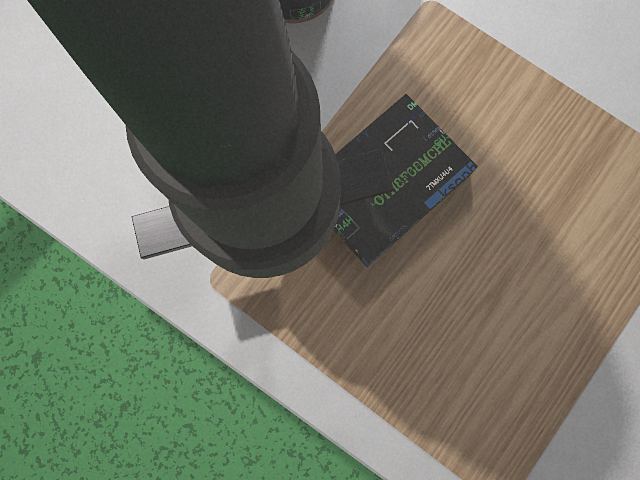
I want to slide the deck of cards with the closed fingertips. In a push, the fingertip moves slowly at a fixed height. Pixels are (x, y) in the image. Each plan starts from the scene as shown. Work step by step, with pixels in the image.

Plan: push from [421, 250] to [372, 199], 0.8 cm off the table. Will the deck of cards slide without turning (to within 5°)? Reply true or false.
Center of mass: [386, 180]
Looking along the push, its line passes 1.5 cm left of the center of mass.
Pushing on the left turns it clockwise.
Answer: false

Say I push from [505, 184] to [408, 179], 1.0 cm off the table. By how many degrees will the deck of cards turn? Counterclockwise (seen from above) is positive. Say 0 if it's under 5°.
Center of mass: [386, 180]
Looking along the push, its line passes 0.1 cm right of the center of mass.
The fingertip meets that side 45° from head-on, so it slides along it, and the force ends up right of the center of mass.
That turns it counterclockwise.
Answer: 23

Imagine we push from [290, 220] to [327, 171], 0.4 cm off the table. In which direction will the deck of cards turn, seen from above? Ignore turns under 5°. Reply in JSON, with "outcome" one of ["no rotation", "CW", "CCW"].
Center of mass: [386, 180]
Looking along the push, its line passes 3.8 cm left of the center of mass.
Pushing on the left turns it clockwise.
Answer: {"outcome": "CW"}

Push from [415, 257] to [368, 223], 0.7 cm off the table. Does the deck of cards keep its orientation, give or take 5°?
Center of mass: [386, 180]
Looking along the push, its line passes 3.1 cm left of the center of mass.
Pushing on the left turns it clockwise.
Answer: No.

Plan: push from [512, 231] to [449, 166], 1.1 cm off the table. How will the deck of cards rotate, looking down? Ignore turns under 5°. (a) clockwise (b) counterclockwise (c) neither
Center of mass: [386, 180]
Looking along the push, its line passes 3.8 cm right of the center of mass.
Pushing on the right turns it counterclockwise.
Answer: b

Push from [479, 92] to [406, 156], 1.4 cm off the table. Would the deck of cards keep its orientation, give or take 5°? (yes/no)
Center of mass: [386, 180]
Looking along the push, its line passes 0.3 cm right of the center of mass.
That leaves almost no lever to turn it.
Answer: yes

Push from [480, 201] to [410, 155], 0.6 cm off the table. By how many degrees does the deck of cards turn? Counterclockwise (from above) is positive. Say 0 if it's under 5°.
Center of mass: [386, 180]
Looking along the push, its line passes 2.5 cm right of the center of mass.
Pushing on the right turns it counterclockwise.
Answer: 37

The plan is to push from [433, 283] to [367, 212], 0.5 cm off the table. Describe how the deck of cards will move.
Center of mass: [386, 180]
Looking along the push, its line passes 2.4 cm left of the center of mass.
Pushing on the left turns it clockwise.
Answer: It slides, and turns clockwise by about 30° (seen from above).
